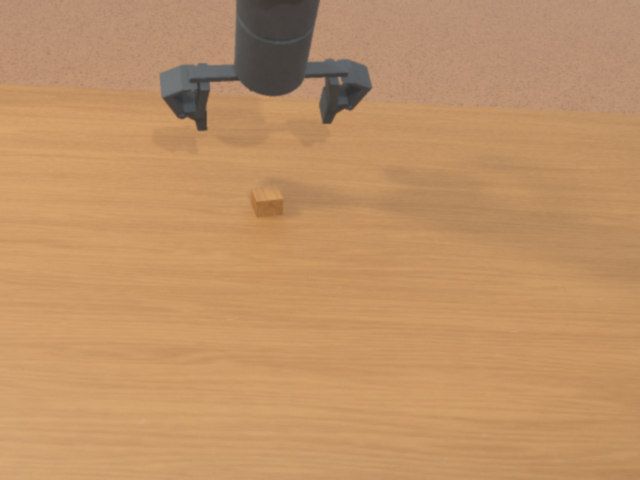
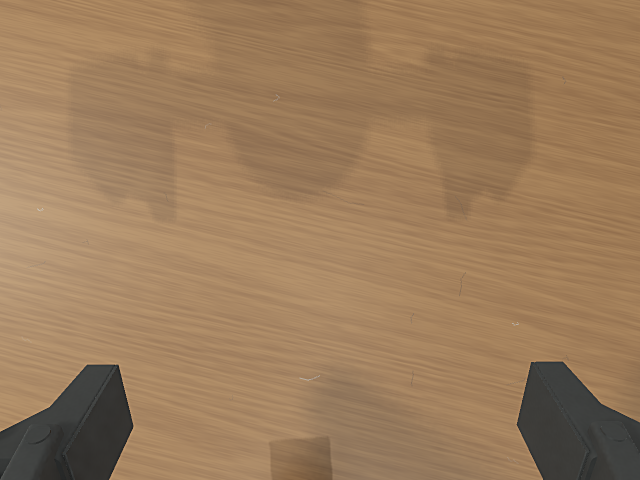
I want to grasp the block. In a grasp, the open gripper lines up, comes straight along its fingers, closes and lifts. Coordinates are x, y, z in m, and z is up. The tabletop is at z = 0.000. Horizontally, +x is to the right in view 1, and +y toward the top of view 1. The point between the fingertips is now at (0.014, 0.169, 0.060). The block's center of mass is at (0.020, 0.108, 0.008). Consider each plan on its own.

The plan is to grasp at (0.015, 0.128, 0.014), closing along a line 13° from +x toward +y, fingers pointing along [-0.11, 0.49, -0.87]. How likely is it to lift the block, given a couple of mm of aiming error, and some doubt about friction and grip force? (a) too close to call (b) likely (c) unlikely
a

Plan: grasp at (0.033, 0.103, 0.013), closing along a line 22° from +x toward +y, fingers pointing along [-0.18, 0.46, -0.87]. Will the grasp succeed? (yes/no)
yes

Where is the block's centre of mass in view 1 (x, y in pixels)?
(266, 201)

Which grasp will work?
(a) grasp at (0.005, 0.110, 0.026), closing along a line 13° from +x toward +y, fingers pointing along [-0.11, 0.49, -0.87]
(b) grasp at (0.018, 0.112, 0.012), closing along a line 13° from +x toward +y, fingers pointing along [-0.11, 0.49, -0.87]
(b)

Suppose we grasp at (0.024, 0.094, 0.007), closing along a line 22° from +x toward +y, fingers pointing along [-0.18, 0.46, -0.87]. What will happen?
It's held firmly, and lifts cleanly.

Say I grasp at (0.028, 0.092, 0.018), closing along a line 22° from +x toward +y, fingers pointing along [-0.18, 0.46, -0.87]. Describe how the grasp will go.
The fingers miss it, and close on air.
